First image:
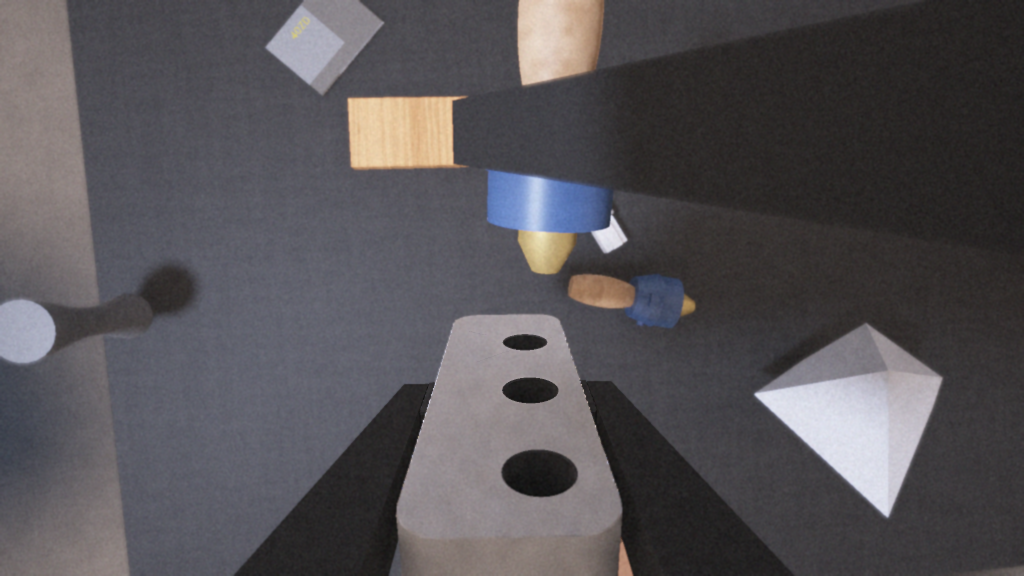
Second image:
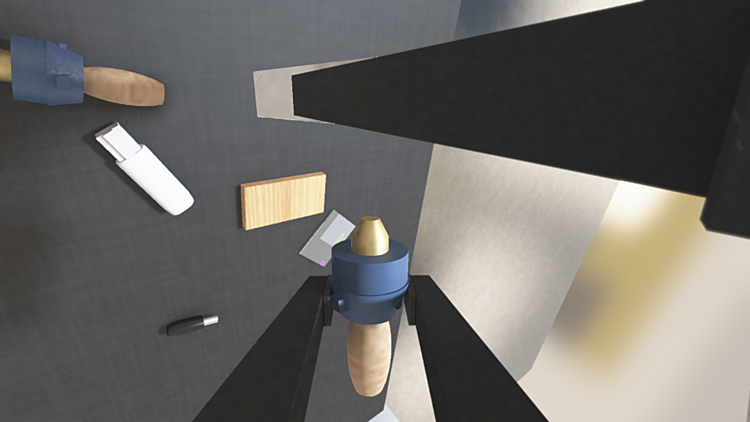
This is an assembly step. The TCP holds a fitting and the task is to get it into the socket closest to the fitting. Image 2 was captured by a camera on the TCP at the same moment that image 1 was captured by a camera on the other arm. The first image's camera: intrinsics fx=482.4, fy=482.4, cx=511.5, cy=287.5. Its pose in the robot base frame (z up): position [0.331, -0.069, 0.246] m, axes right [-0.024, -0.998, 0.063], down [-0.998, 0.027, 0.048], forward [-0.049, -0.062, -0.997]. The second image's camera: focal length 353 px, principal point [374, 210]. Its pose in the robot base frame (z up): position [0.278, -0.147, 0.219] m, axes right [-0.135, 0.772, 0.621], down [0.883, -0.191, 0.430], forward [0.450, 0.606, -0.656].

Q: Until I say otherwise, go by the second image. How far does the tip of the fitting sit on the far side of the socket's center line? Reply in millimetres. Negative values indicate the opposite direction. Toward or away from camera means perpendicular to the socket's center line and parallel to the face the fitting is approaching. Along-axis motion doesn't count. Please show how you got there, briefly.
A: The second image: tip at [370, 218], socket at [369, 122]
The first image: tip at [545, 270], socket at [530, 389]
Let g be the gap along the axis, d the offset away from the second image's camera, and s the offset to the right in the second image
s ≈ 0.1 mm
In the second image it looks 29.2 mm out along the axis: 1.0 g - 0.06 d = 29.2
In the first image it looks 3.1 mm across the axis (right is positive): -0.7 d - 0.71 s = 3.1
Solving: g = 28.9 mm, d = -4.5 mm
Final answer: -4.5

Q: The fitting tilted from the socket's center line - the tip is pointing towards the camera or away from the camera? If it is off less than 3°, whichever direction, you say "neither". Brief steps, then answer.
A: Tip at [370, 218]
50 mm back along its center line: [369, 357]
If it were straight, that would be at [370, 351]
The difference has a component of 6.0 px towards the camera
At about 1.96 px/mm, that's 6.0 / 1.96 = 3.1 mm
Its back end leans asin(3.1 / 50) = 4° that way, so its tip points away from the camera
Final answer: Away
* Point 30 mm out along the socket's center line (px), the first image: [530, 261]
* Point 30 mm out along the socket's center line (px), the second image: [369, 216]
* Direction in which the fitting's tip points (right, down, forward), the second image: [0.01, -0.97, -0.24]
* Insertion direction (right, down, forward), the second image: [0.00, -0.95, -0.30]
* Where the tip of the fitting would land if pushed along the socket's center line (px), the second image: [369, 123]
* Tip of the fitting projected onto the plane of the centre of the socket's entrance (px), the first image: [544, 396]

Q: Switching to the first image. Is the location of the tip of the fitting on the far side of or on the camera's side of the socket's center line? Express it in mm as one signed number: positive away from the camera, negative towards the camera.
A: -3.2
